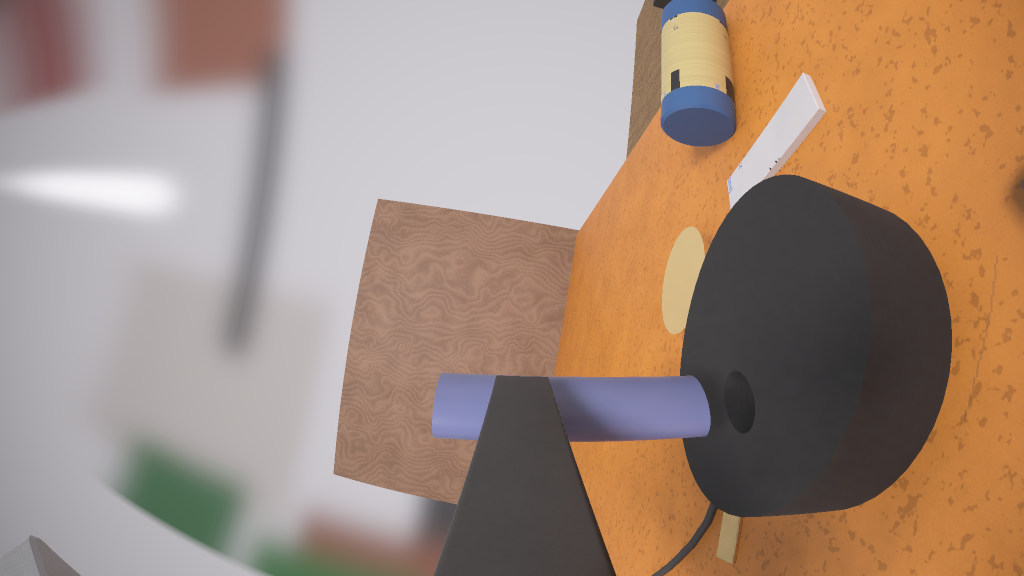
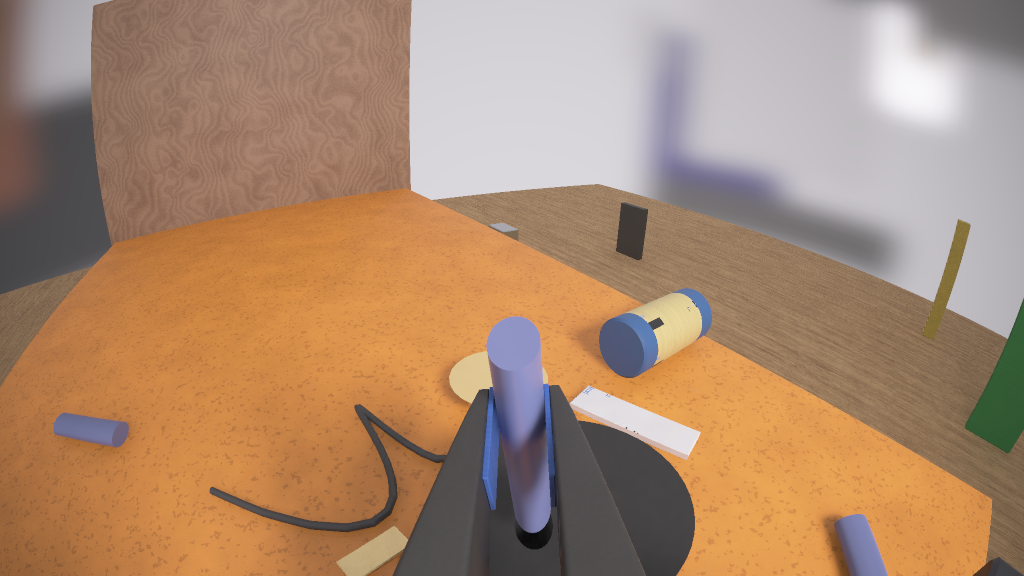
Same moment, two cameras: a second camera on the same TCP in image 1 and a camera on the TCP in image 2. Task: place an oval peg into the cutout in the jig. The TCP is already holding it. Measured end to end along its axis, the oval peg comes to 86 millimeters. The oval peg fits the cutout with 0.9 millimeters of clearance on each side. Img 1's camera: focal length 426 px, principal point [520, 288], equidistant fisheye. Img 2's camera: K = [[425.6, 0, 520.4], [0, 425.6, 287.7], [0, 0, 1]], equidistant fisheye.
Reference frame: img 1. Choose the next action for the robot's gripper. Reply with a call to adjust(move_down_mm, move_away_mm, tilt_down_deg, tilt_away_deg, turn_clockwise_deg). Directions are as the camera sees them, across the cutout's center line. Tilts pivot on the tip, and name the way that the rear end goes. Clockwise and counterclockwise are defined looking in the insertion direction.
adjust(-2.9, 1.0, -8, -1, 0)

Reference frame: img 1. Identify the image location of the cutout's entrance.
[738, 401]

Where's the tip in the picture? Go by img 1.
[696, 405]

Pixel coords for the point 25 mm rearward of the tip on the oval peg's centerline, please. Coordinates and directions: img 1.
[627, 407]

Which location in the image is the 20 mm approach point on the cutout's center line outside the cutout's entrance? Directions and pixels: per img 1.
[690, 396]

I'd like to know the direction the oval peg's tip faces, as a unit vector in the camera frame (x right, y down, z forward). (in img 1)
[1.00, 0.03, 0.02]

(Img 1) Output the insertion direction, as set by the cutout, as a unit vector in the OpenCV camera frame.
[0.99, 0.17, 0.00]

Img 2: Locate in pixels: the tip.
[532, 506]

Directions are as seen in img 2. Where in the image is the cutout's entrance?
[533, 524]

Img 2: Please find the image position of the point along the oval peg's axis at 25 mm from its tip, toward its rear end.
[528, 472]

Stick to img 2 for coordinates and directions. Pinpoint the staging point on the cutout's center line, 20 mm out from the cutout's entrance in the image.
[536, 498]

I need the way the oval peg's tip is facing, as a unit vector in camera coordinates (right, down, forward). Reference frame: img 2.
[0.08, 0.87, 0.48]

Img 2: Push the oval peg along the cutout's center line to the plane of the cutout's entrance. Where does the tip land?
[530, 528]

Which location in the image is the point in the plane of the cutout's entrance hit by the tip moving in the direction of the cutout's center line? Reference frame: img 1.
[739, 409]
